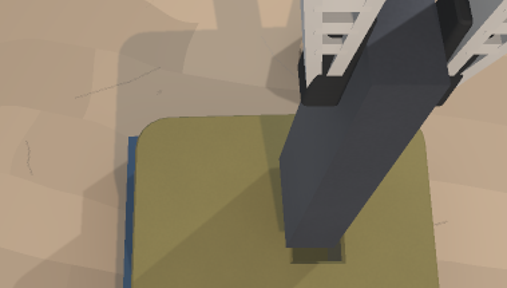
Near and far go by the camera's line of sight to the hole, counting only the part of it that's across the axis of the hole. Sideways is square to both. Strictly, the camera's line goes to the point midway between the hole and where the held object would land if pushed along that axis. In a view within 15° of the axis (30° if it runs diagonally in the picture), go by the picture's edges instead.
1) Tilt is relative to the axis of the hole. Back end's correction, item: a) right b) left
b

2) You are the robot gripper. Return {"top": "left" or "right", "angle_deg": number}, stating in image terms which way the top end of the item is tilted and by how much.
{"top": "right", "angle_deg": 3}

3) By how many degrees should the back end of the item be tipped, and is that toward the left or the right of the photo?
3°, toward the left.

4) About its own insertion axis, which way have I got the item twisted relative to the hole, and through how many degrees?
Counterclockwise, through 2 degrees.

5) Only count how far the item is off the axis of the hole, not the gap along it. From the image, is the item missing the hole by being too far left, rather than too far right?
Yes

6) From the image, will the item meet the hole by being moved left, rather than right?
No

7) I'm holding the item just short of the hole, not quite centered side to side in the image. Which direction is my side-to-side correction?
Rightward.

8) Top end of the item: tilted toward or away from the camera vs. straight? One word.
away

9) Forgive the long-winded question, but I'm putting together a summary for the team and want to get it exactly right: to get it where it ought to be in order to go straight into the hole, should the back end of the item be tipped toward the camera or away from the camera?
Toward

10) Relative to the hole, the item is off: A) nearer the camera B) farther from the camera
B
